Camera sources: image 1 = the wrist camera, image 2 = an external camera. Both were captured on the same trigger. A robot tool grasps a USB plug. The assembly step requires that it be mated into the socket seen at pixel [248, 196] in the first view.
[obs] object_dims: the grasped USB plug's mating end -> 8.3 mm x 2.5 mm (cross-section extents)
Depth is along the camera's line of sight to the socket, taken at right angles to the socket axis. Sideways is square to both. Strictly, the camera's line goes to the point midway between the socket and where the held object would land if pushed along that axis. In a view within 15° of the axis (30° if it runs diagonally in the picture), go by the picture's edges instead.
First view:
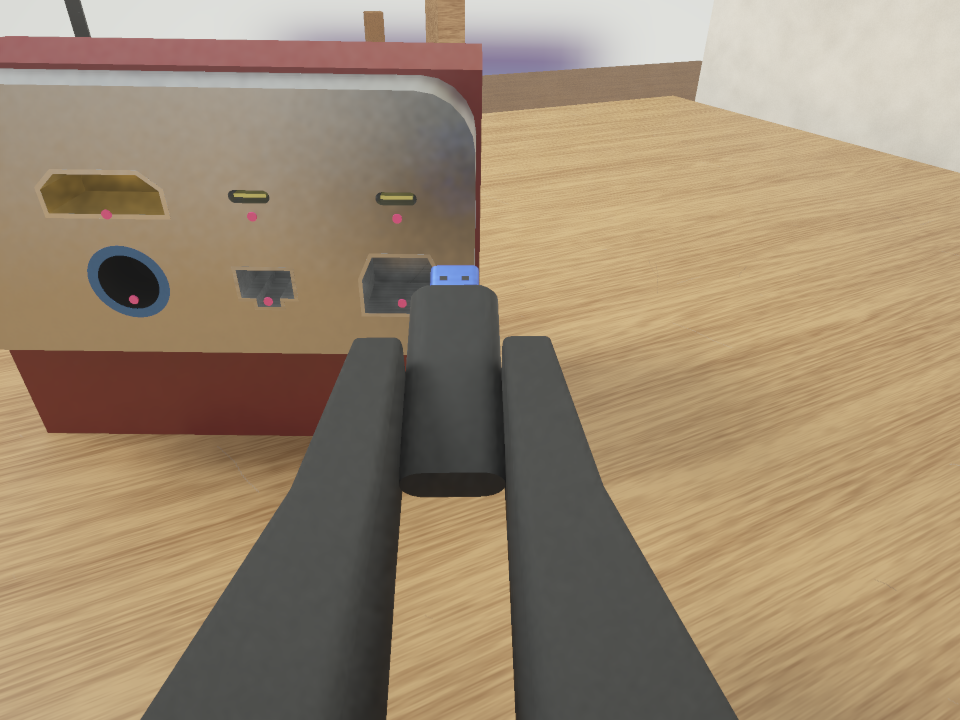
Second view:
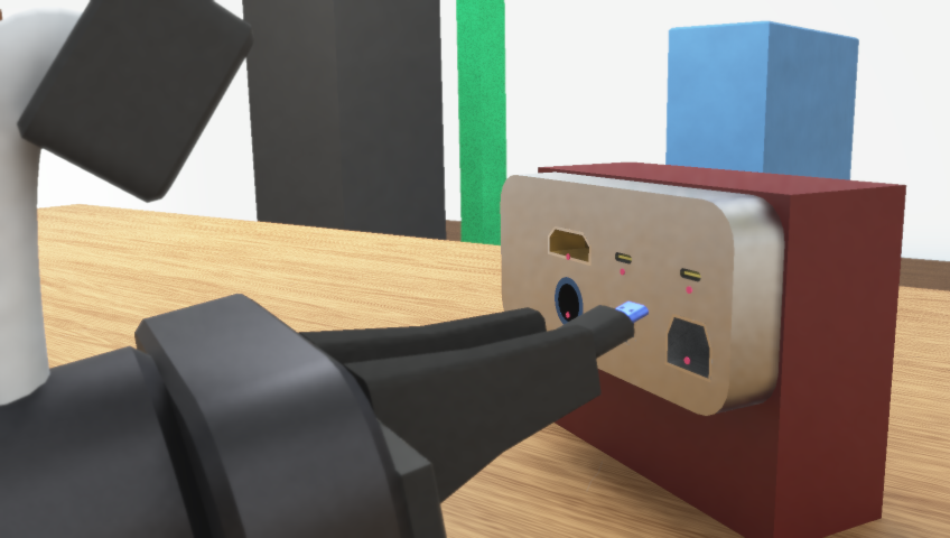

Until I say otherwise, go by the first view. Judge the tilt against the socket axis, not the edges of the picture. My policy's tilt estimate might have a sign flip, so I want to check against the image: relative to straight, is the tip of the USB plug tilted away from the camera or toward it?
The tip is tilted toward the camera.
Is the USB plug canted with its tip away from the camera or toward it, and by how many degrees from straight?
Tip toward the camera, 16°
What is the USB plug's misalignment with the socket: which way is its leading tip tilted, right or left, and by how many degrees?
Left, 10 degrees
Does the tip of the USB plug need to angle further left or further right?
Further right
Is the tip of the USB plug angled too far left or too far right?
Too far left
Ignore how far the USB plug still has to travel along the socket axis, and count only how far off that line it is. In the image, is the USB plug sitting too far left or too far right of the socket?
Right
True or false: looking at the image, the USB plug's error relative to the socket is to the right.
True
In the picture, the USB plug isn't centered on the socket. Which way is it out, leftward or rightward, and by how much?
Rightward, 39 mm
